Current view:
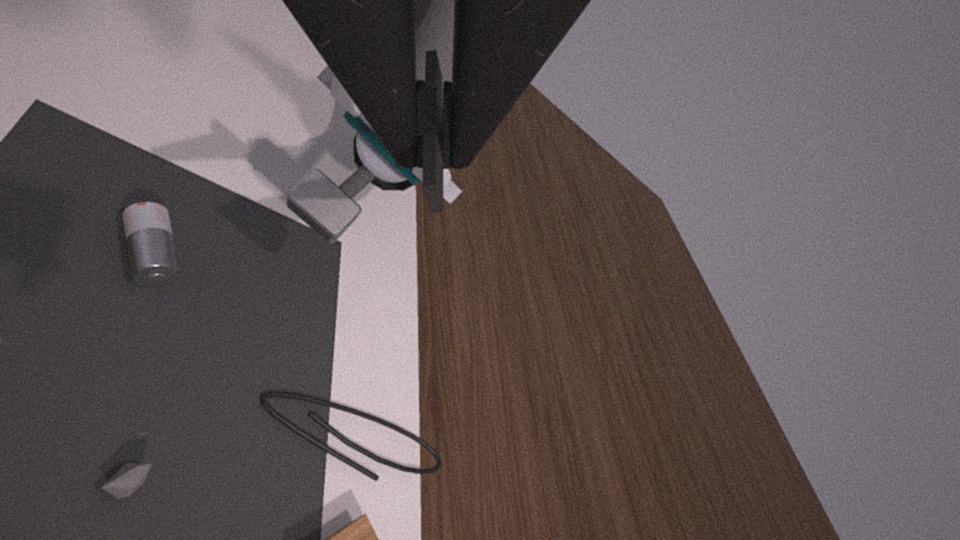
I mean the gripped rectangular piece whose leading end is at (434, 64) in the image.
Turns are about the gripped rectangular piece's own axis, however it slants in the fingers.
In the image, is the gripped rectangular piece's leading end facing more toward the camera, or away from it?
away
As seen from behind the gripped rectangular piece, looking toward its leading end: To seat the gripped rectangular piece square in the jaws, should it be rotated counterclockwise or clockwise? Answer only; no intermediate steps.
clockwise
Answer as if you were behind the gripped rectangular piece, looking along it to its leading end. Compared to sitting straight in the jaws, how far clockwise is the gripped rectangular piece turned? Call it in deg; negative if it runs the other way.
-13
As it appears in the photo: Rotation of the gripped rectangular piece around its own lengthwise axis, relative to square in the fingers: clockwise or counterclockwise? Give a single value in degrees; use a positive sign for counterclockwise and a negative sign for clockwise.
13
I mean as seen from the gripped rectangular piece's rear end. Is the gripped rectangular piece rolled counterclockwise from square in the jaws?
yes
